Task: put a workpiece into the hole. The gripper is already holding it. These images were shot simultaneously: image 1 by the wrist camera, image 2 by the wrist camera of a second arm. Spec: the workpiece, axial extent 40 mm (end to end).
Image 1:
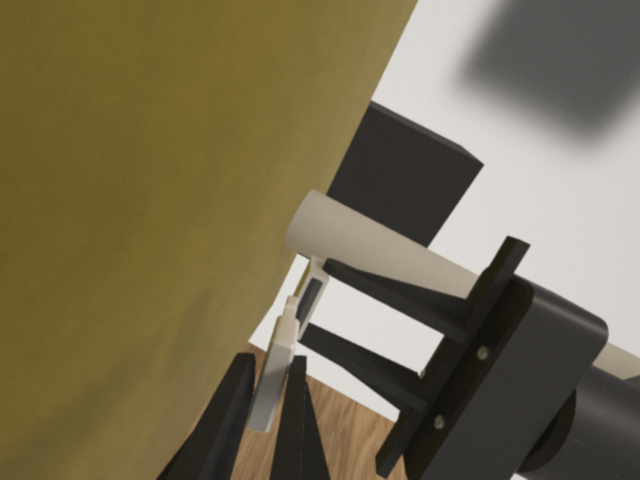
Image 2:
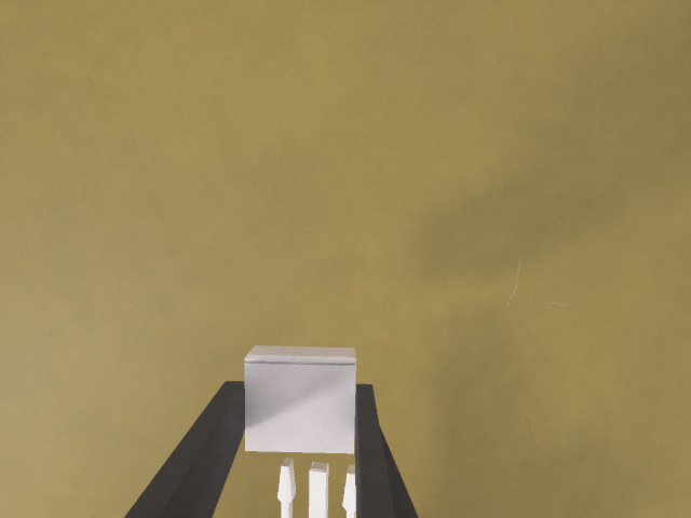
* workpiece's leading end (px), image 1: (285, 322)
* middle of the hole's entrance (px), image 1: (304, 306)
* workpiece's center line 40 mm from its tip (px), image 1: (268, 389)
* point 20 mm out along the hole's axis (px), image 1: (301, 329)
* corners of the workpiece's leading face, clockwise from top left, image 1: (288, 294), (298, 297), (282, 349), (272, 346)
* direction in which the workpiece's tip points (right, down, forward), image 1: [0.01, -0.21, 0.98]
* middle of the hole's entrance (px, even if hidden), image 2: (301, 442)
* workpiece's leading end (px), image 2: (319, 465)
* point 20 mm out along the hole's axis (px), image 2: (300, 508)
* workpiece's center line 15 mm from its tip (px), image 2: (318, 512)
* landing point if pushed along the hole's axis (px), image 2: (319, 432)
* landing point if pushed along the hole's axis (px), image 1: (288, 311)
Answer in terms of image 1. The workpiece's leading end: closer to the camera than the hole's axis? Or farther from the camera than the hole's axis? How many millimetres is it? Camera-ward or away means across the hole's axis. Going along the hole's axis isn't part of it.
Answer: farther, 3.3 mm
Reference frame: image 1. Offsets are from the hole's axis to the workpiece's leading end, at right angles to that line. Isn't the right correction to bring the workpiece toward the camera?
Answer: Yes
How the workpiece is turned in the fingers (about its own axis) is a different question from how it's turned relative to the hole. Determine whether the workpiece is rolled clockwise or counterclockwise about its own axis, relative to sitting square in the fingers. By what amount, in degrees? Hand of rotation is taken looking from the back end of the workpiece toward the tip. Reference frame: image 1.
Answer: clockwise, 14.6 degrees
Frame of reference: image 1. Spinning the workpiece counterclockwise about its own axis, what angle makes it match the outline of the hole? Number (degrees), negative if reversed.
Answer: -7.8
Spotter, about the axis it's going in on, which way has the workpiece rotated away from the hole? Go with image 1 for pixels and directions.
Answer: Counterclockwise
